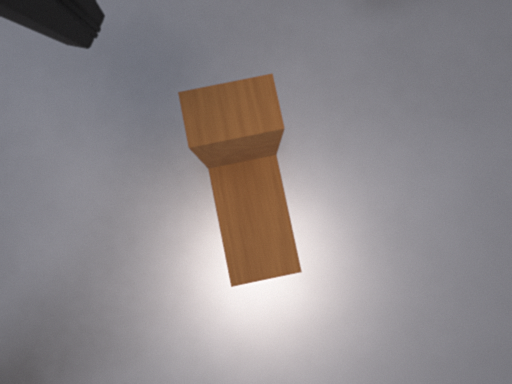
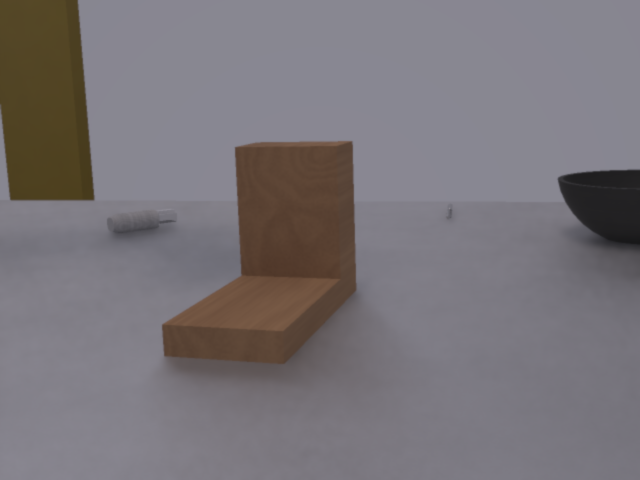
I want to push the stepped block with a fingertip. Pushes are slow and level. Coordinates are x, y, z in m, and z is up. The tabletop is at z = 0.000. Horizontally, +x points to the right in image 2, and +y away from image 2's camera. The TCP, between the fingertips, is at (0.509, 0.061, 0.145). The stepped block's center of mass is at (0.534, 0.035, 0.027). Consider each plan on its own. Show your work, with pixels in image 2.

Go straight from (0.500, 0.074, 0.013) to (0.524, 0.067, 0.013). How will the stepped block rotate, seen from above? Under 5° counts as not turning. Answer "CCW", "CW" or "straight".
Center of mass: (286, 248)
Path: (221, 262) to (268, 263)
Looking along the push, its line passes 0.028 m left of the center of mass.
Pushing on the left turns it clockwise.
Answer: CW

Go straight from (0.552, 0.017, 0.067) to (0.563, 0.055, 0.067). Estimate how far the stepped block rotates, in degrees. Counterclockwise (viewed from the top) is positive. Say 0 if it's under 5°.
Center of mass: (286, 248)
Path: (322, 163) to (345, 155)
Looking along the push, its line passes 0.022 m right of the center of mass.
Pushing on the right turns it counterclockwise.
Answer: 40
